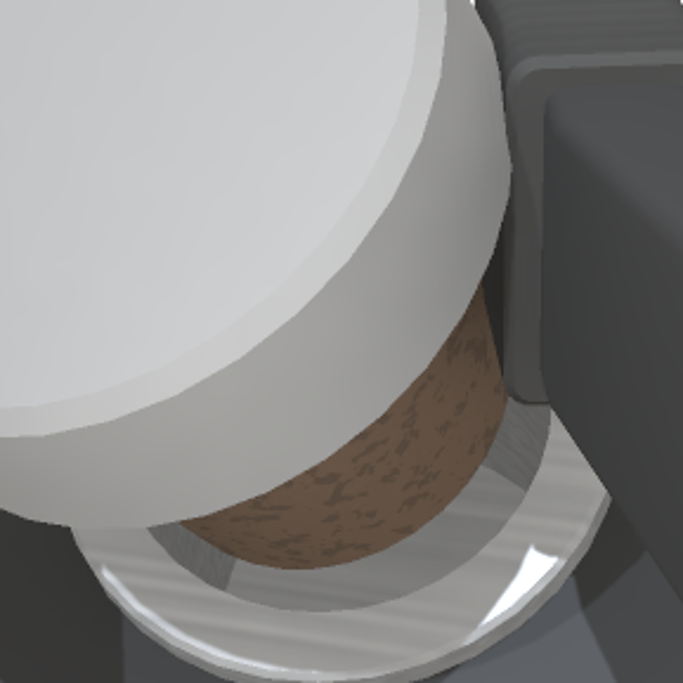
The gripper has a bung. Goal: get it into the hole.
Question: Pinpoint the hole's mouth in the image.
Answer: x=329, y=405
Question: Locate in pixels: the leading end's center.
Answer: x=323, y=385
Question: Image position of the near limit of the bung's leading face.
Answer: x=378, y=552
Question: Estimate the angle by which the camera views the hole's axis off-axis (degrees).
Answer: 29
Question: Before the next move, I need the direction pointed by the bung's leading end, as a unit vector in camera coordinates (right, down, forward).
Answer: [0.40, 0.50, 0.77]
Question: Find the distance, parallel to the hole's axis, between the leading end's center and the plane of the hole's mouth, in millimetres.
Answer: 2.5 mm
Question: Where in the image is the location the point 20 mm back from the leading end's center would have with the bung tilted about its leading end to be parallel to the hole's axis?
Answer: x=264, y=209
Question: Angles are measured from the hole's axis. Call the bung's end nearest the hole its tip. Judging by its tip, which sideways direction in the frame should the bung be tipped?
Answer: Left
